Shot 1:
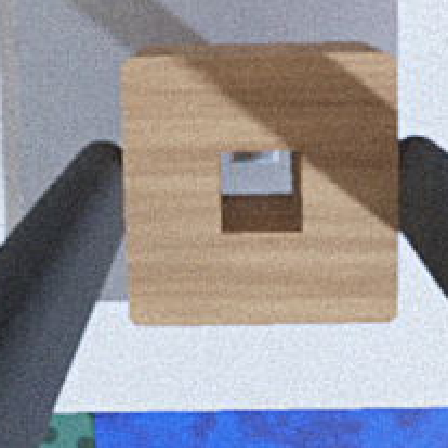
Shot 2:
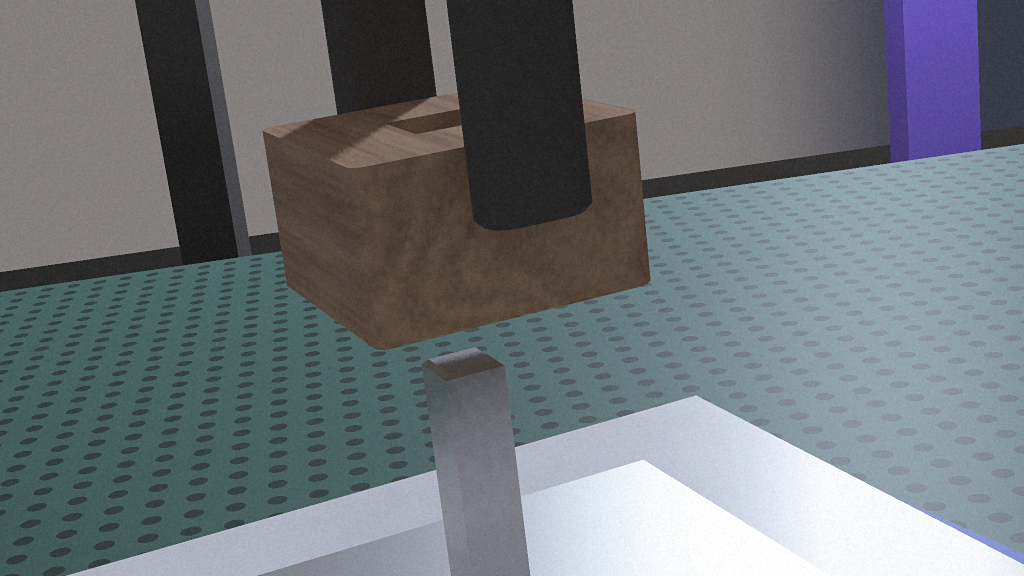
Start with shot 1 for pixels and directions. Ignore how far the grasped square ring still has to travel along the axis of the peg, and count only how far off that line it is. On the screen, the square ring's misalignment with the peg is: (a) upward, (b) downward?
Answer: (b) downward
